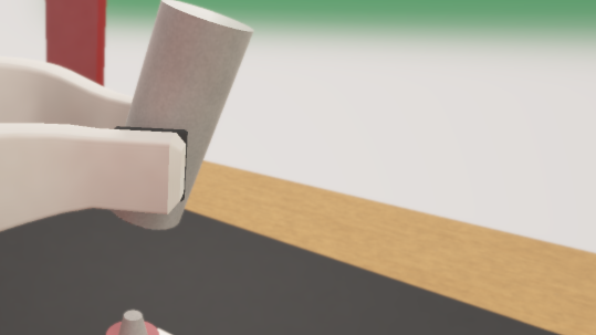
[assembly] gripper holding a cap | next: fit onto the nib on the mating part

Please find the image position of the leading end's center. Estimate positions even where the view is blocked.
(142, 208)

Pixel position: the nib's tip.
(132, 315)

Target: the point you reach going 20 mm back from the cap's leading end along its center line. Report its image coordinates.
(167, 132)

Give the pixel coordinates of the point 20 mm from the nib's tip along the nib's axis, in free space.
(132, 243)

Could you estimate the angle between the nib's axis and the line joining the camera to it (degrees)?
56°

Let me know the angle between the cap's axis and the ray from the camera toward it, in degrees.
64°

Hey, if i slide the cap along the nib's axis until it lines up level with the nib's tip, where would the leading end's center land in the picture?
(141, 292)

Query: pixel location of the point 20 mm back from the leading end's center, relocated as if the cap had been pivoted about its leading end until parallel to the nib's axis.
(142, 126)

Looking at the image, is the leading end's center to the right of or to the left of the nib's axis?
Right

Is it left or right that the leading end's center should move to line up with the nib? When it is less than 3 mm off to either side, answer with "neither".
neither

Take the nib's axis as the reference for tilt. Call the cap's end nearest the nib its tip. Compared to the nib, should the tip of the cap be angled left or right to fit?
Right.

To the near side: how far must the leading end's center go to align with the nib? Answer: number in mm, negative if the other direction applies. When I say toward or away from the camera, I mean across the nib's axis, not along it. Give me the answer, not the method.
11.0

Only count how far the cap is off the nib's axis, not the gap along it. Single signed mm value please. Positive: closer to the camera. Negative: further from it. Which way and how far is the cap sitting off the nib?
-11.0

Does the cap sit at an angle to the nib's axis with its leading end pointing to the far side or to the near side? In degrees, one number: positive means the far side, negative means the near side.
5

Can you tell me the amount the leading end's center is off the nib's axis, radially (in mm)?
11.3 mm
